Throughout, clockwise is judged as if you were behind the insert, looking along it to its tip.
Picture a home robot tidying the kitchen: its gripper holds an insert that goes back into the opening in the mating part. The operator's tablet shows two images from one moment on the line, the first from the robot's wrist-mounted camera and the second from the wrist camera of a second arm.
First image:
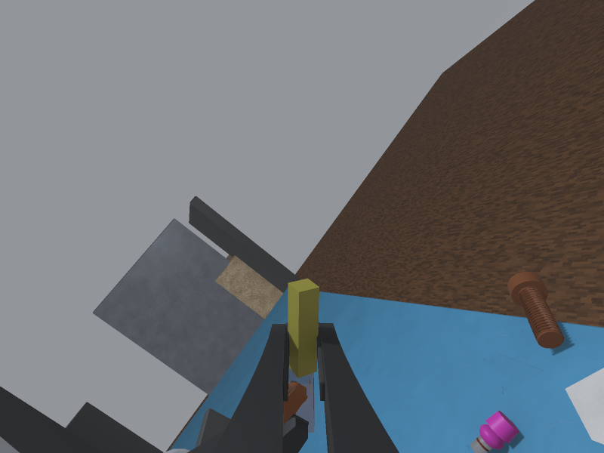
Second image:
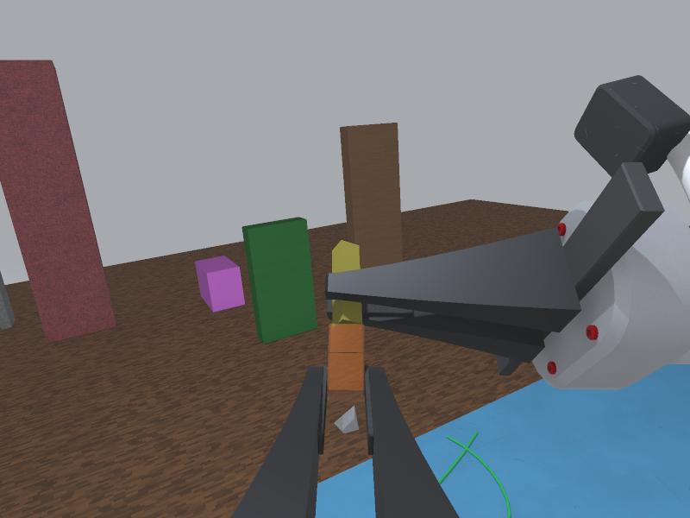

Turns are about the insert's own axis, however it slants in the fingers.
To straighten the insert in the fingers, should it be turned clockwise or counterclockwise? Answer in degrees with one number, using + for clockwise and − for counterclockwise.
+28.7
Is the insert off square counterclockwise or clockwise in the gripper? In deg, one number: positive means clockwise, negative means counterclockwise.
-28.7
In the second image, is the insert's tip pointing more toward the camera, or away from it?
Toward
